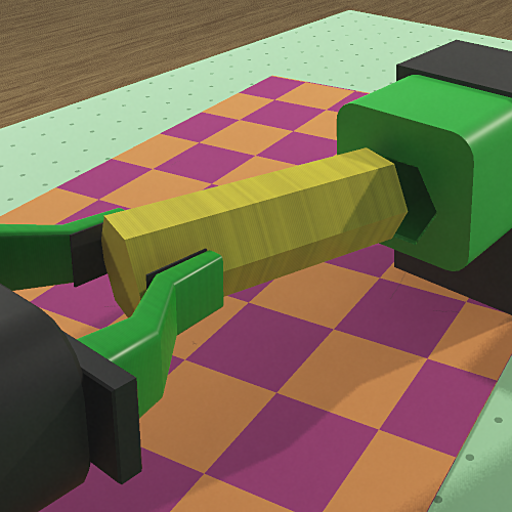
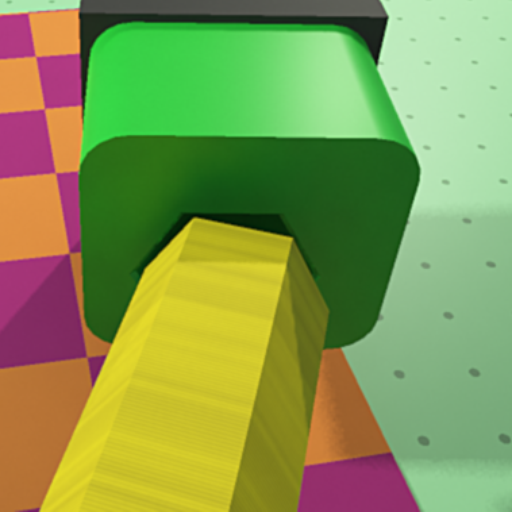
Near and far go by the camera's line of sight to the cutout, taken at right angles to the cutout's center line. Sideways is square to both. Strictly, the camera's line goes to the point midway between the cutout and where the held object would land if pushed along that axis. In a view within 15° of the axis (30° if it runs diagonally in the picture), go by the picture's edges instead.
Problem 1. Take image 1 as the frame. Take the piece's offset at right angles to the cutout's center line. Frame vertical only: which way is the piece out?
Toward the top

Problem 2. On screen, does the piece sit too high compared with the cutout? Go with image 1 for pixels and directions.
Yes

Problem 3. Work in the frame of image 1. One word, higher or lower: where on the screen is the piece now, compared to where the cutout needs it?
higher

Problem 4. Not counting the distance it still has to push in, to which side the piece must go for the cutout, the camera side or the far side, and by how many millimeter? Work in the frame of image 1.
To the far side, 4.8 mm.

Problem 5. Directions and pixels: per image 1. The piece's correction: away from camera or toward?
Away from the camera.

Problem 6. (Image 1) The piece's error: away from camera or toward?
Toward the camera.

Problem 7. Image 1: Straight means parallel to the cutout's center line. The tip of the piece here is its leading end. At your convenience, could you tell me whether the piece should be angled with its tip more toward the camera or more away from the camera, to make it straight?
Away

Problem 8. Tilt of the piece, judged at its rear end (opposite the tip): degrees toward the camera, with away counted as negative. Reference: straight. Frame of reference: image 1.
-11.8°

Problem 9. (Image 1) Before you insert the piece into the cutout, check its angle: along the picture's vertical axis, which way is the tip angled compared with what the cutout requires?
Down

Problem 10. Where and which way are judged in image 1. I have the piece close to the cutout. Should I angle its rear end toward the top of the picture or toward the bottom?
Bottom

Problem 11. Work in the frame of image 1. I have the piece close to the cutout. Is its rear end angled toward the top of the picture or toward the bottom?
Top
